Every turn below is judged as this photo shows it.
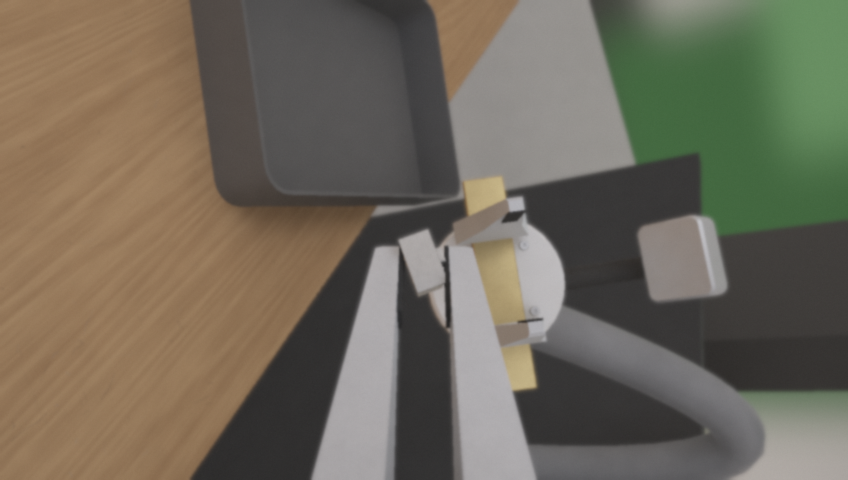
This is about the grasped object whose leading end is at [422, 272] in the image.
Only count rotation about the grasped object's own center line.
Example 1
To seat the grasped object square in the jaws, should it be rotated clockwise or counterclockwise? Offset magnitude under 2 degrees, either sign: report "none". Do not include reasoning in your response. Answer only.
clockwise
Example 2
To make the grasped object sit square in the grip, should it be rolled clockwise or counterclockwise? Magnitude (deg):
20 degrees clockwise
